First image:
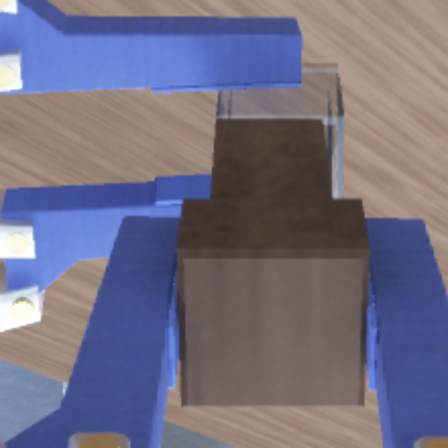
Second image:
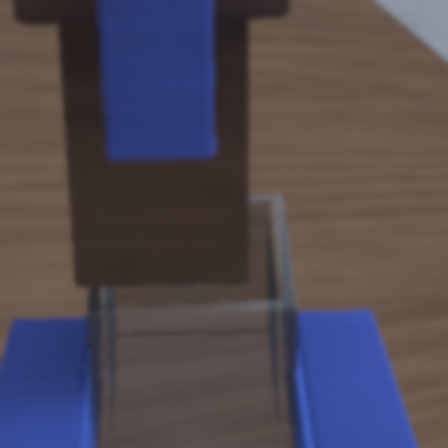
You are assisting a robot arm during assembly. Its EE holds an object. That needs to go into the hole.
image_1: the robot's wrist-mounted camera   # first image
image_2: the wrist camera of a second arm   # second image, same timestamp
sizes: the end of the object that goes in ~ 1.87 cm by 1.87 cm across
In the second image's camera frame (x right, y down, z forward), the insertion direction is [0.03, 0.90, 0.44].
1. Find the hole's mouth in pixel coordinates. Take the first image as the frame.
(279, 173)
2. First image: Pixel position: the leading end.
(268, 164)
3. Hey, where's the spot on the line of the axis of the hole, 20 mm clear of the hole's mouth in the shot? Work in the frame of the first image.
(280, 232)
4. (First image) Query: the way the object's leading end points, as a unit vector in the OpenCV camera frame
[0.00, -0.33, 0.94]
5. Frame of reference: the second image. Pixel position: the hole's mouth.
(190, 249)
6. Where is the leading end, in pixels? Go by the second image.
(162, 241)
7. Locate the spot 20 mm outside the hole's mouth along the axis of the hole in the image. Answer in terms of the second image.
(185, 96)
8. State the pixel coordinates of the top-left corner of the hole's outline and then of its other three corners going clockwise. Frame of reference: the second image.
(110, 205), (267, 201), (278, 297), (104, 301)
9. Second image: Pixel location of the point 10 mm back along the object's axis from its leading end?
(159, 165)
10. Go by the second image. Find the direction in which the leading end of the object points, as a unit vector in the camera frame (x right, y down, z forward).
[0.03, 0.90, 0.43]
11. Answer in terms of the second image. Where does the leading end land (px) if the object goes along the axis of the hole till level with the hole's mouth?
(163, 259)
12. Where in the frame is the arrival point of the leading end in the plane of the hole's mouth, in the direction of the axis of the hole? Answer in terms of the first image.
(269, 157)
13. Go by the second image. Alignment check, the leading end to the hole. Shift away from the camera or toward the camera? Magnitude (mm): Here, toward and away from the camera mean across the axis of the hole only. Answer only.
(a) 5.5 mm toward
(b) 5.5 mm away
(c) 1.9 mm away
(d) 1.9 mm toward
c
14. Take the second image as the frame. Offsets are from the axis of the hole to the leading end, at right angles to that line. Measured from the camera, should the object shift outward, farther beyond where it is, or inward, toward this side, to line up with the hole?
Outward
